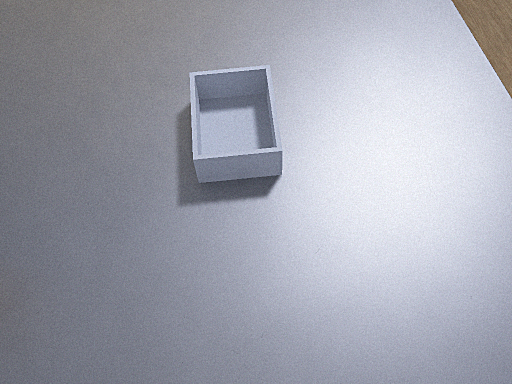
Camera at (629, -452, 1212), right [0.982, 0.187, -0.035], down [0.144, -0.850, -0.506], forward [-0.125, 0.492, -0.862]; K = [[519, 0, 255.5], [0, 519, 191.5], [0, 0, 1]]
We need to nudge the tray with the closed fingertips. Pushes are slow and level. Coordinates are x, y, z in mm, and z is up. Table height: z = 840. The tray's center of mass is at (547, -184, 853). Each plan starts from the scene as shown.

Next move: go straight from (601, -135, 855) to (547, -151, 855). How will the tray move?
It slides, and turns counterclockwise by about 25° (seen from above).

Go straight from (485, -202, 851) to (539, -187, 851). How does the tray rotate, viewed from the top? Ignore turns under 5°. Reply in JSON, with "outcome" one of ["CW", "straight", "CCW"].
{"outcome": "straight"}

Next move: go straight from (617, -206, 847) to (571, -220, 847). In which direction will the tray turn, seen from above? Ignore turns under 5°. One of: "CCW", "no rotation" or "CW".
CW

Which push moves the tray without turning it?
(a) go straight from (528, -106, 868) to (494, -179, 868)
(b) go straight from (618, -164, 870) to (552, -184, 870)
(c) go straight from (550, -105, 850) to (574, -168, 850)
(b)

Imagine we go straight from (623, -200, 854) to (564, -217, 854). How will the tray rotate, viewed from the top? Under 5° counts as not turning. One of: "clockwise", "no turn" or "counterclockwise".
clockwise

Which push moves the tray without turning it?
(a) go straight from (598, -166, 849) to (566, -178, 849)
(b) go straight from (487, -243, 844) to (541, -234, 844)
(a)

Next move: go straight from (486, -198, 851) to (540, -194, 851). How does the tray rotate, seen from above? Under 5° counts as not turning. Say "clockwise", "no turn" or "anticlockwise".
anticlockwise
